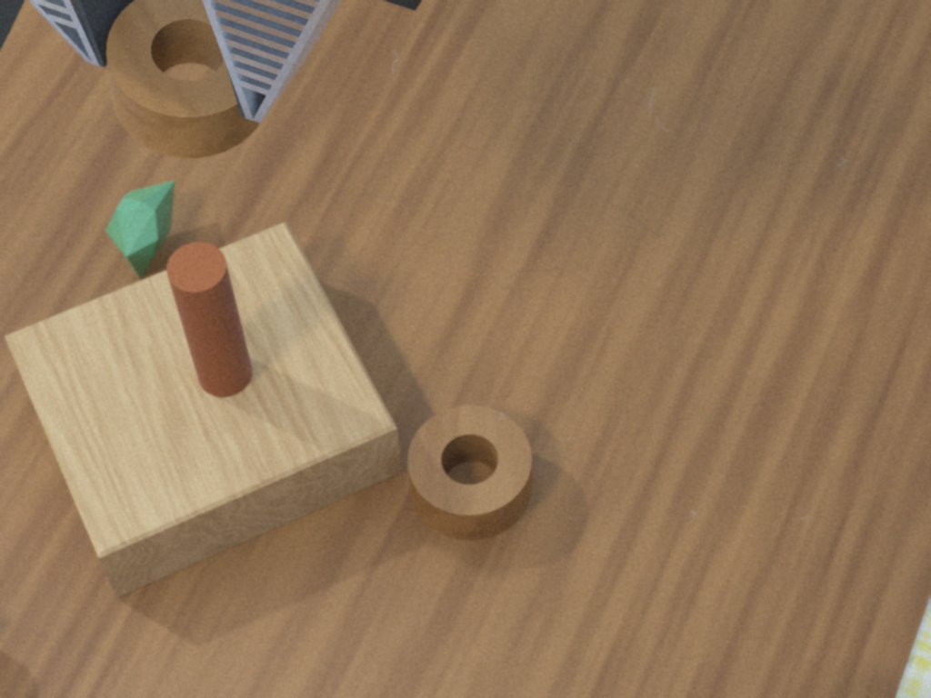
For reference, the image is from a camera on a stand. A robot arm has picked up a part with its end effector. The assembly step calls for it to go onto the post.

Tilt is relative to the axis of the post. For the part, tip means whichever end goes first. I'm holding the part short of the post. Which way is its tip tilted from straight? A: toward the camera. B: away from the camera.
B
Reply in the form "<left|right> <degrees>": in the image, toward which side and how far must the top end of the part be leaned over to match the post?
left 6
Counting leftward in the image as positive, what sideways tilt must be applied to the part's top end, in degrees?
6°
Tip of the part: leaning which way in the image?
Left
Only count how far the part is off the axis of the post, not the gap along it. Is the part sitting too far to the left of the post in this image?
No
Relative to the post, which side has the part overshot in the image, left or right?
Right
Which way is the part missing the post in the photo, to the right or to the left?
It's missing it to the right.
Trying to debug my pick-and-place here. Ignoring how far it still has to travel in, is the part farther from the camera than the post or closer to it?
Closer
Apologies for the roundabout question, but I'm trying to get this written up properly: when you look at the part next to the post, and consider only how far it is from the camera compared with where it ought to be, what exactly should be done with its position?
Move it farther from the camera
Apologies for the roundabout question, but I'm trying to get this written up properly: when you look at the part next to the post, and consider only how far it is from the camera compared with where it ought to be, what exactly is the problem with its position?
It's too close to the camera
